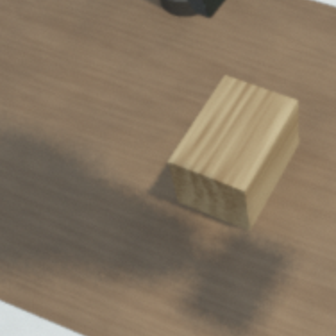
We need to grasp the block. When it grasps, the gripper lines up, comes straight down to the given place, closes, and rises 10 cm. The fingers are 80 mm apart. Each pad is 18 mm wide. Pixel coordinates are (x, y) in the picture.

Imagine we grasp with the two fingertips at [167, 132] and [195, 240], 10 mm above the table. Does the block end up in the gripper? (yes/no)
no
